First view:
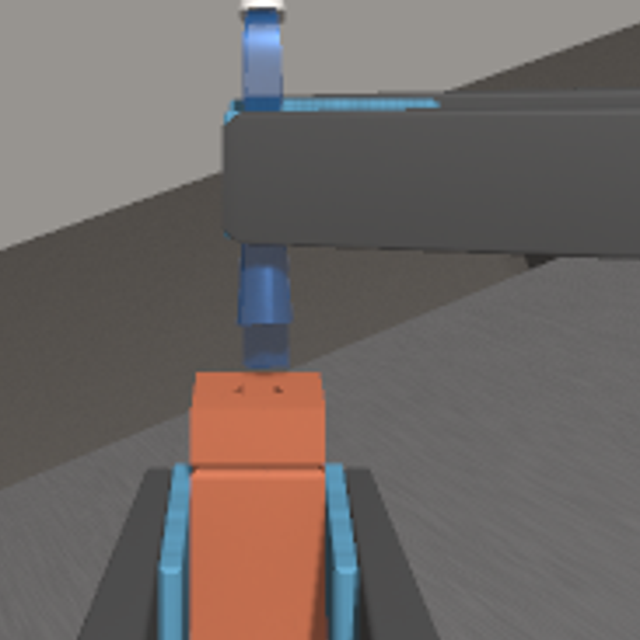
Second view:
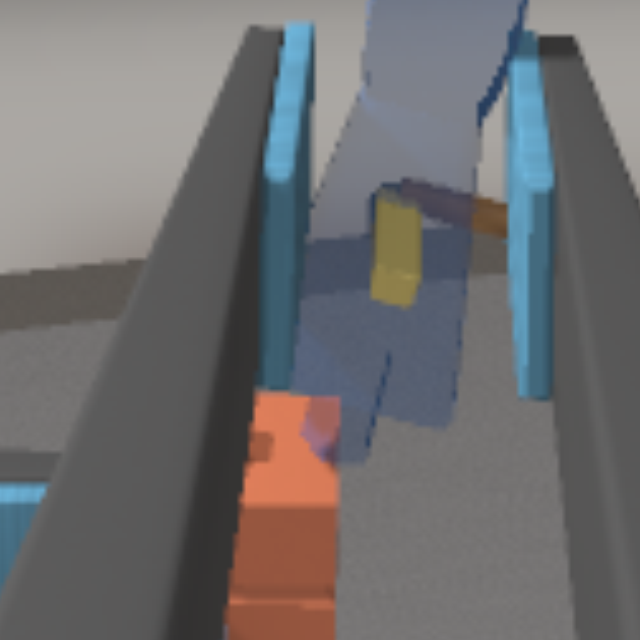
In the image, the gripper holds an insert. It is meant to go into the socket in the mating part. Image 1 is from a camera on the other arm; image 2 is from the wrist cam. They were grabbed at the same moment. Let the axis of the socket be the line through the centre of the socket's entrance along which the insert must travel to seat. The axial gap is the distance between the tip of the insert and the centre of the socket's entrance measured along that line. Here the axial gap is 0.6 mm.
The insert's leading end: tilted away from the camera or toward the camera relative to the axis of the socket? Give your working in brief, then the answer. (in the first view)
If it were straight, the insert would be seen about 76° from end-on
It's seen about 89° from end-on
Its rear end leans 89 - 76 = 13° away from the camera, so its leading end points toward the camera
Final answer: toward
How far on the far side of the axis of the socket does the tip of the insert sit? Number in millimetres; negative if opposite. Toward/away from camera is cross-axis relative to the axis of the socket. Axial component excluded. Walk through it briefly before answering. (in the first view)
The first view: leading end at (265, 367), socket at (258, 389)
The second view: leading end at (335, 446), socket at (240, 446)
Let g be the gap along the axis, d the offset away from the first view's camera, and s the offset to the right in the first view
s ≈ 0.8 mm
In the first view it looks 2.5 mm out along the axis: 0.96 g + 0.26 d = 2.5
In the second view it looks 7.0 mm across the axis (right is positive): 1.0 d - 0.05 s = 7.0
Solving: g = 0.7 mm, d = 7.0 mm
Final answer: 7.0
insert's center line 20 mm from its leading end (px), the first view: (264, 191)
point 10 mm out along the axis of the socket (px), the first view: (258, 298)
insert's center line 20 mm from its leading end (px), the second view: (402, 183)
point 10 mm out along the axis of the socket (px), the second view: (243, 311)
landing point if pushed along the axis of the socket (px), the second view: (335, 455)
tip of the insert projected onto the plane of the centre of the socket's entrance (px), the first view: (265, 373)
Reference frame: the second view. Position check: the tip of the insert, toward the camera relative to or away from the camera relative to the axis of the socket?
toward
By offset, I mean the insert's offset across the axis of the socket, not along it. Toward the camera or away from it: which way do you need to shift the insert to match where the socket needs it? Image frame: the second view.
Away
